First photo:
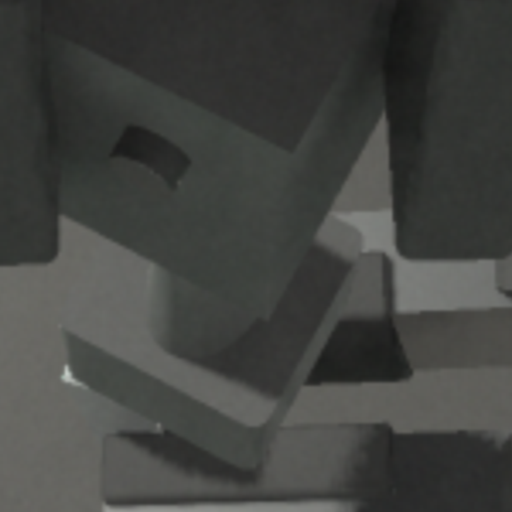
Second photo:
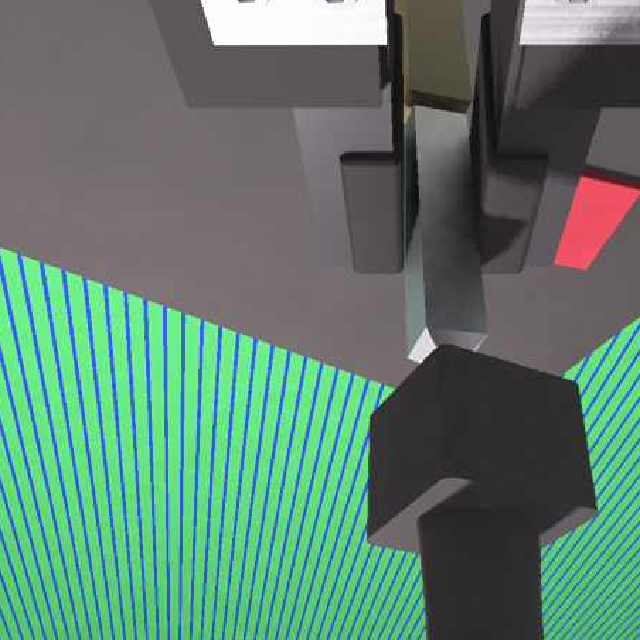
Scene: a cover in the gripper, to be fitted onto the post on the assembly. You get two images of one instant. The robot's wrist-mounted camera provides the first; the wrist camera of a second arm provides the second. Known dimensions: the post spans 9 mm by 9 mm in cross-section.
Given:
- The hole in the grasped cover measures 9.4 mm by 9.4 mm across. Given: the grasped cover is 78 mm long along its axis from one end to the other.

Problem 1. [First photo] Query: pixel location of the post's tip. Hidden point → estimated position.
(117, 345)
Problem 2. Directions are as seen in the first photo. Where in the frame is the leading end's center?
(208, 333)
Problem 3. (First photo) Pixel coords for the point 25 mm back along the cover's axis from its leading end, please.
(214, 245)
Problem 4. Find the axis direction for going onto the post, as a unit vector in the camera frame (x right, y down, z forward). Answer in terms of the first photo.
[0.09, 0.28, 0.96]
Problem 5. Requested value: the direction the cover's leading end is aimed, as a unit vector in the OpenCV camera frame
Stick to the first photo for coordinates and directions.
[0.00, 0.30, 0.95]
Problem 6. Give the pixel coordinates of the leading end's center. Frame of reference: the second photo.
(471, 400)
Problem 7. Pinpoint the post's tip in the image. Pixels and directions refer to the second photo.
(447, 357)
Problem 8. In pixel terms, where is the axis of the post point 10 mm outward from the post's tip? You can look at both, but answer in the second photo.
(452, 423)
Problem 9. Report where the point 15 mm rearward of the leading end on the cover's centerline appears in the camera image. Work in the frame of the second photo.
(478, 515)
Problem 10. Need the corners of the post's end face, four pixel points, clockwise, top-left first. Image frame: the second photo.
(435, 346), (472, 350), (459, 368), (423, 364)
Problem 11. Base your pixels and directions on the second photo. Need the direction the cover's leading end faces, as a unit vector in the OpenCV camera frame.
[-0.01, -0.78, 0.62]
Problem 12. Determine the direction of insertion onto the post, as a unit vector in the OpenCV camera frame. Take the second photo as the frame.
[-0.04, -0.83, 0.55]
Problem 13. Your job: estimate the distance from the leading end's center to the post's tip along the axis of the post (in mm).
11.4 mm
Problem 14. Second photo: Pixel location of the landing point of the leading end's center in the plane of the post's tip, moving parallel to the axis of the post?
(464, 321)
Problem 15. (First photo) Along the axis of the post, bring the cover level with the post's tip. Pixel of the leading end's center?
(217, 363)
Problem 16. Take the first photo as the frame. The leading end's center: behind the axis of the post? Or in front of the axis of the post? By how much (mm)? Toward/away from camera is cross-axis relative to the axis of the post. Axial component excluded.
in front, 5.2 mm
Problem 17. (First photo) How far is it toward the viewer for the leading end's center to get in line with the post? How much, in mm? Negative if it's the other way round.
-5.2
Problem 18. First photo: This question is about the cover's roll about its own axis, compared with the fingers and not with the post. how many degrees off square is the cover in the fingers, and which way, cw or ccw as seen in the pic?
29° cw
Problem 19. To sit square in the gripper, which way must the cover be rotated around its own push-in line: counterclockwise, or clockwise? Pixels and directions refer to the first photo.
It must be rotated counterclockwise, by 29 degrees.
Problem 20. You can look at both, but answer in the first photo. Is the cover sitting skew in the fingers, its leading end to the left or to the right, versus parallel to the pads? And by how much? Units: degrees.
0°
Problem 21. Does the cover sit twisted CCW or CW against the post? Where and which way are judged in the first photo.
It sits twisted 11° CW.
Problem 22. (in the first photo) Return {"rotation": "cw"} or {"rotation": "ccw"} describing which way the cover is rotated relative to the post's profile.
{"rotation": "cw"}
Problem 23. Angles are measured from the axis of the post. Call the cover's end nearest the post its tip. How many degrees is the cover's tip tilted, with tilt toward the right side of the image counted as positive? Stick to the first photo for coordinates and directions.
-5°
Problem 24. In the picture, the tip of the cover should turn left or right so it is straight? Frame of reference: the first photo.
right
